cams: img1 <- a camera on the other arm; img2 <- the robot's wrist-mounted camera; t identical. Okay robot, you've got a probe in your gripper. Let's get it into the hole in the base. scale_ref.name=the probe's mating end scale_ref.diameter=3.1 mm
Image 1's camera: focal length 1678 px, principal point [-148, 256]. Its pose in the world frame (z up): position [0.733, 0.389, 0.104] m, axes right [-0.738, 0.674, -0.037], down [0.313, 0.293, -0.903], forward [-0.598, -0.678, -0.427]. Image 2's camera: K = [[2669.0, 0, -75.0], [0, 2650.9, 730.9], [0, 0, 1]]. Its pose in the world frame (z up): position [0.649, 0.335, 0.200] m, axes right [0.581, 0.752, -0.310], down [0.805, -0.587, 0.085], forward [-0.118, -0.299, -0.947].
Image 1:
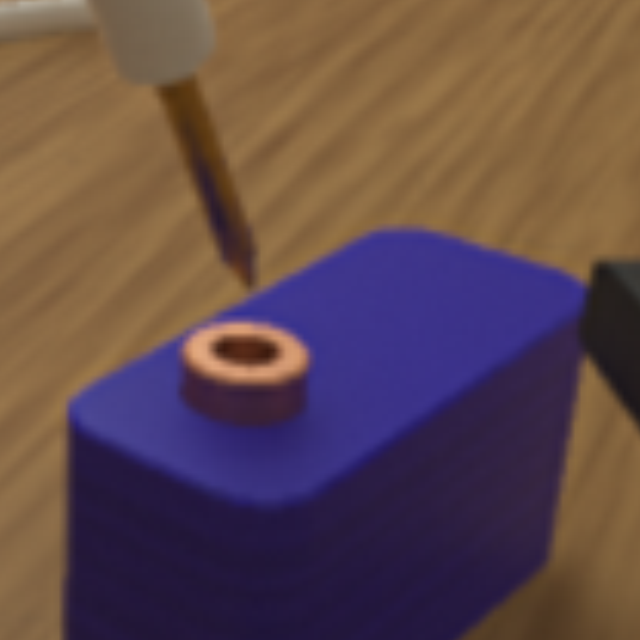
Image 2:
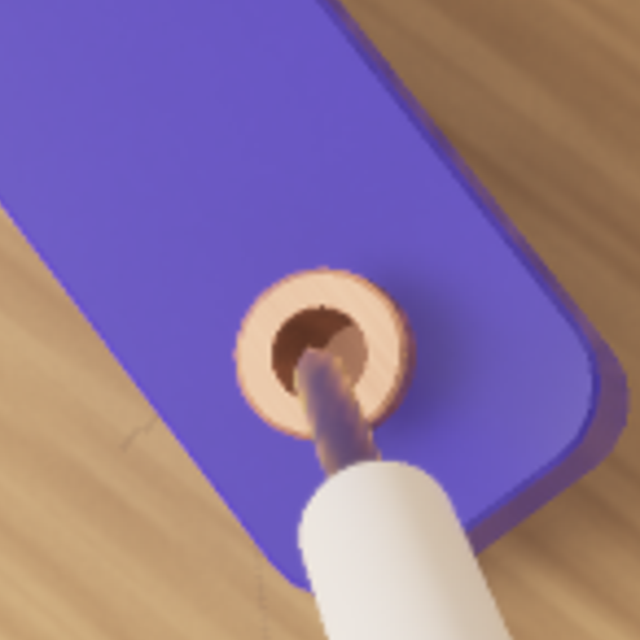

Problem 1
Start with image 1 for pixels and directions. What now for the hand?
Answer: Swing the probe's back end 16° to the right and 24° further from the camera, pivoting on its tip. Then slide it straight in.
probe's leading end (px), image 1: [251, 288]
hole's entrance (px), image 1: [245, 350]
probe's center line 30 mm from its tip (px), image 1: [154, 23]
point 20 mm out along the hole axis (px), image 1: [261, 132]
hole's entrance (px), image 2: [319, 354]
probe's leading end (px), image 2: [309, 350]
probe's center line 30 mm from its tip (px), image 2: [384, 551]
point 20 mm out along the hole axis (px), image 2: [256, 336]
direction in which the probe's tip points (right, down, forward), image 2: [0.00, -0.46, 0.89]
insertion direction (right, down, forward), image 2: [0.31, -0.09, 0.95]
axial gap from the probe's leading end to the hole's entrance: 6.2 mm
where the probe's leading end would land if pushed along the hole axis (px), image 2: [327, 355]
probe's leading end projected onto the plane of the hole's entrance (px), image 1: [246, 353]
